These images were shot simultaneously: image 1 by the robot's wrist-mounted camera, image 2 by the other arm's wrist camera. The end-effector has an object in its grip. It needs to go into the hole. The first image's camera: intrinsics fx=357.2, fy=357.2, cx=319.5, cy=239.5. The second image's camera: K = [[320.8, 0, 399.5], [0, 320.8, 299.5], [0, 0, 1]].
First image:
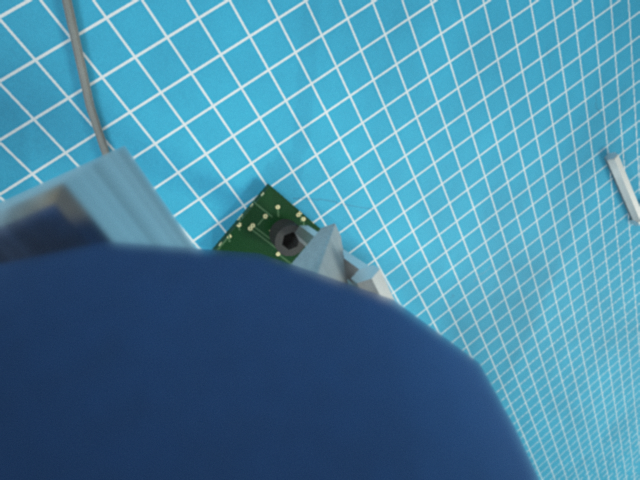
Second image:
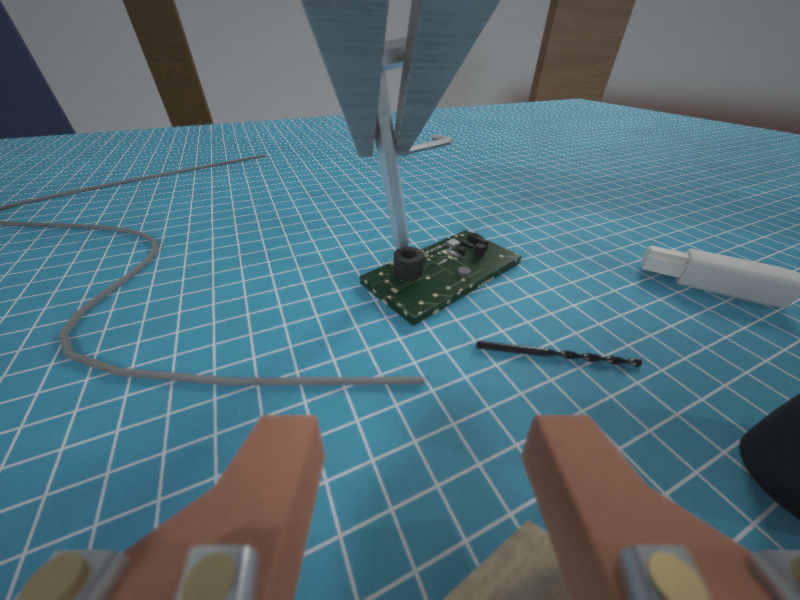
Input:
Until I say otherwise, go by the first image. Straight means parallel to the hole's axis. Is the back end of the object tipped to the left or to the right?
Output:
left

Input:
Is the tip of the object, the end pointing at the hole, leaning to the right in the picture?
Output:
Yes

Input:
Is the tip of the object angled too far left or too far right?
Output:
Too far right

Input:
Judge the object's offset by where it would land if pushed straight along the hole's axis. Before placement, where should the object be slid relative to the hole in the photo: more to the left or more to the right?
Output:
It should be slid more to the left.

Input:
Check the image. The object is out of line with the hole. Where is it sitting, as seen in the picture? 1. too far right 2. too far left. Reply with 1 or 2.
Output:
1

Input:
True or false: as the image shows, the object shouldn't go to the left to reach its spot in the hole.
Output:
False

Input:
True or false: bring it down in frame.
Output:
True

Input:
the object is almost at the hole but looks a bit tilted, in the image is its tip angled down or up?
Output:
its tip is angled down.

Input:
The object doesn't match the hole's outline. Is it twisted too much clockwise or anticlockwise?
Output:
clockwise

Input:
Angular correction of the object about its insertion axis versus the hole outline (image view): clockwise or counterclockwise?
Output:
counterclockwise
